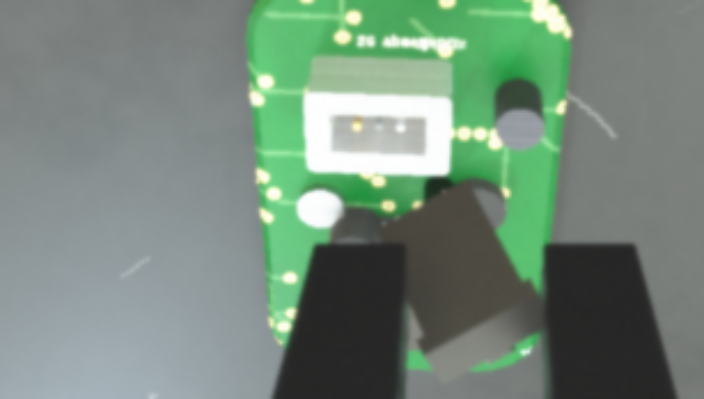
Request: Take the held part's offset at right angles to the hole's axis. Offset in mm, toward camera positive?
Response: 3 mm

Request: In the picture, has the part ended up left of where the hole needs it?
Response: No

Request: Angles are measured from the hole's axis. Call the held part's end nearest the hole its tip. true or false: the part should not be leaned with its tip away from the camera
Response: false

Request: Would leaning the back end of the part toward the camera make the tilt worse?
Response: No

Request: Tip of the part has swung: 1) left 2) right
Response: 1

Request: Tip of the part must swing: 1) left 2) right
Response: 2

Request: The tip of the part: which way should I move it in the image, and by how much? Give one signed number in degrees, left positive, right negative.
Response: -21.3°

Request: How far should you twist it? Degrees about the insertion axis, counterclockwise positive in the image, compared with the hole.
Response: -23.5

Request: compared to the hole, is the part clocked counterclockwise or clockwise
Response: counterclockwise

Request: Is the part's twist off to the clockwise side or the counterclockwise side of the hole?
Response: counterclockwise

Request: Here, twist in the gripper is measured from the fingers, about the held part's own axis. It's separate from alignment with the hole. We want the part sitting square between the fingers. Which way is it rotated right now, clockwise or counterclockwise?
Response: Right now it's rotated counterclockwise, by 20.1°.
